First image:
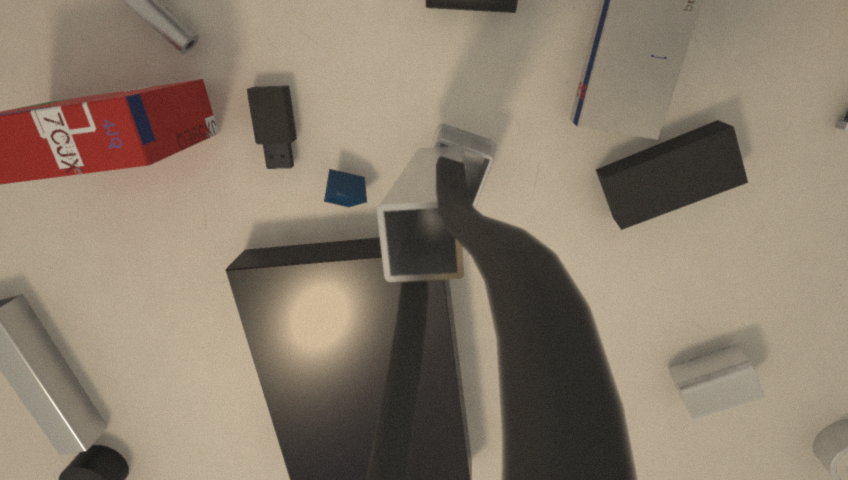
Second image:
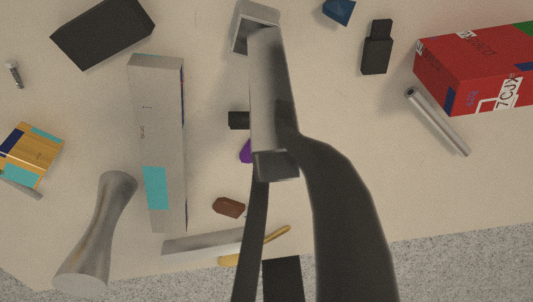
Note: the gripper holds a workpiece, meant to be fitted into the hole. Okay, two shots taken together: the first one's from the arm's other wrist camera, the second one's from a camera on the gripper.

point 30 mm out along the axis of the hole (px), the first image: (454, 197)
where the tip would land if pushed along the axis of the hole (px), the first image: (441, 170)
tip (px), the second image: (265, 44)
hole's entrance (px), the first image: (456, 175)
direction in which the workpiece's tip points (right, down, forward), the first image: [0.08, -0.31, 0.95]
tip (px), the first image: (441, 170)
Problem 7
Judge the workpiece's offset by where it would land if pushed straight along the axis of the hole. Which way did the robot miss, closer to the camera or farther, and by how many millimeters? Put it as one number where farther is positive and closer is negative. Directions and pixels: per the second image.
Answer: +2.5 mm
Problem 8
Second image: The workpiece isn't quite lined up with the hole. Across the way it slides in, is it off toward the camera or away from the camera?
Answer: away
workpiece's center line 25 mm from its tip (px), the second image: (267, 67)
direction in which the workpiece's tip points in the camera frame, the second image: [-0.06, -0.73, 0.68]
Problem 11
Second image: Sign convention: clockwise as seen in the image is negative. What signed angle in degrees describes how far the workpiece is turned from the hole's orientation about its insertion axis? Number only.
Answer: 23
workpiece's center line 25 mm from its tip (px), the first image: (438, 182)
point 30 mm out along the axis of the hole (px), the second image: (256, 63)
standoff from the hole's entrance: 1.0 mm
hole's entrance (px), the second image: (254, 40)
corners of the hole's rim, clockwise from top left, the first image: (440, 142), (490, 159), (472, 206), (424, 190)
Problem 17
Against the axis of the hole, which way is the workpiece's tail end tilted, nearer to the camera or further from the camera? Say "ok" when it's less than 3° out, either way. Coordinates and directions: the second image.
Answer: further
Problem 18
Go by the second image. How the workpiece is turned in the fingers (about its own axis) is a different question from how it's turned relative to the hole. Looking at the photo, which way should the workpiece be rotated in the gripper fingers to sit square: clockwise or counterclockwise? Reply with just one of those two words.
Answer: clockwise
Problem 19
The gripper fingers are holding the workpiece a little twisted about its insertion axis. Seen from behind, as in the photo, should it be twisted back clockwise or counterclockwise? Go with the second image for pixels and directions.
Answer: Clockwise
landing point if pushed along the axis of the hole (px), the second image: (265, 43)
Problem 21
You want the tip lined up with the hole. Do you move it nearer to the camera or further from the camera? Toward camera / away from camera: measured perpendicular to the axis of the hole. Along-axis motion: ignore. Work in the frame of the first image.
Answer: further
